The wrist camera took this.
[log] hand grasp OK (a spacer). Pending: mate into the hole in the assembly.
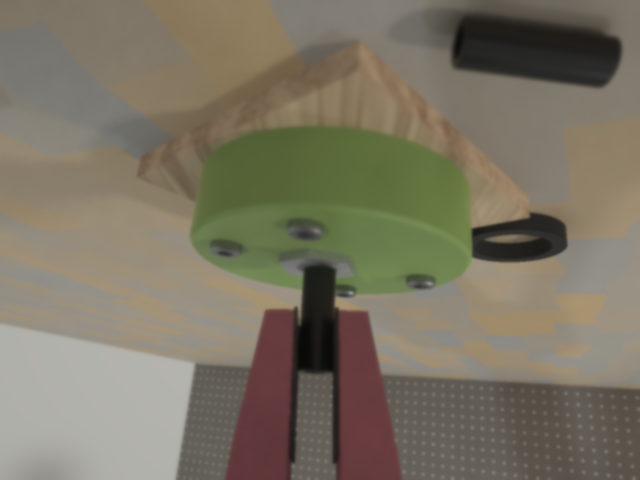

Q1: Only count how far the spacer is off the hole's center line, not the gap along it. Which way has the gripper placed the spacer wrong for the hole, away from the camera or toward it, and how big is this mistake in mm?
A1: Toward the camera, 3.9 mm.

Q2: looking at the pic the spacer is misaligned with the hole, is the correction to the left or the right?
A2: to the left

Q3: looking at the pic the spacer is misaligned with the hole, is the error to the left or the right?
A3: to the right

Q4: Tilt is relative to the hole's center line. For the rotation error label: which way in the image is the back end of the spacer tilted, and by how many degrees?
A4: Right, 2°
